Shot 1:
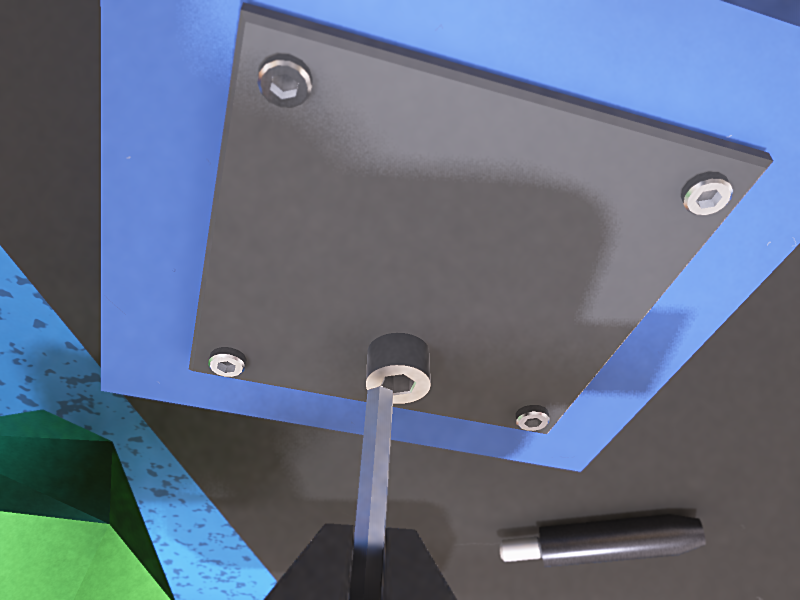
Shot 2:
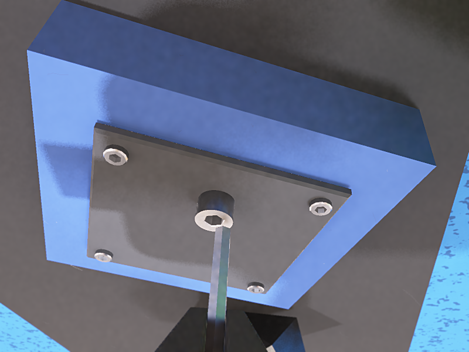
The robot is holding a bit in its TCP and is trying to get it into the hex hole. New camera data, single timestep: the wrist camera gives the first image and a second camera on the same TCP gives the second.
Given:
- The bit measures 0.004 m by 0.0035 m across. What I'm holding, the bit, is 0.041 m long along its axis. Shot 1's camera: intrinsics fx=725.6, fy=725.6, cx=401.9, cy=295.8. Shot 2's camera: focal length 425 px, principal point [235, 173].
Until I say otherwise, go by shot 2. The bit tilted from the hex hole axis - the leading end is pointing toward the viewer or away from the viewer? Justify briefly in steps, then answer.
If it were straight, the bit would be seen about 57° from end-on
It's seen about 56° from end-on
Its back end leans 57 - 56 = 1° toward the viewer, so its leading end points away from the viewer
Answer: away
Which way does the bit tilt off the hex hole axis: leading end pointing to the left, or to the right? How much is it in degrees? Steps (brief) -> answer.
Leading end at [223, 229]
20 mm back along its center line: [217, 310]
If it were straight, that would be at [213, 311]
The difference has a component of 3.3 px to the right
At about 4.84 px/mm, that's 3.3 / 4.84 = 0.7 mm
Its back end leans asin(0.7 / 20) = 2° that way, so its leading end points to the left
Answer: 2° left
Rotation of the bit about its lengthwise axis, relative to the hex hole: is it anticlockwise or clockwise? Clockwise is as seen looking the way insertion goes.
anticlockwise
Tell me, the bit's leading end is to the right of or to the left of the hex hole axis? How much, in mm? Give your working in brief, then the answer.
Leading end at [223, 229], hex hole at [213, 221]
Gap along the axis ≈ 1.9 mm
Pushed straight in, it lands at [223, 223]
Its miss has a component of 10.3 px to the right
Scale that way ≈ 4.17 px/mm
Offset = 10.3 / 4.17 = 2.5 mm
Answer: 2.5 mm right
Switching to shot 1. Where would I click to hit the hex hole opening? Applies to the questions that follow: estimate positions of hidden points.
[398, 385]
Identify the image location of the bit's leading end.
[380, 393]
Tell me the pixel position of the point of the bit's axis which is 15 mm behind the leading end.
[373, 492]
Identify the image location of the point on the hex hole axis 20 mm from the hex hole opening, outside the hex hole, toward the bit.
[396, 517]
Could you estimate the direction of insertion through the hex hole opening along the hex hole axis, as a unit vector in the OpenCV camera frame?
[0.01, -0.73, 0.68]
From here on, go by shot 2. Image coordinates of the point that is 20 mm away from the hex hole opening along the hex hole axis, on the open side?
[203, 300]
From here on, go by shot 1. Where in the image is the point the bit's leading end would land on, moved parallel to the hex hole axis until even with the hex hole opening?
[380, 382]
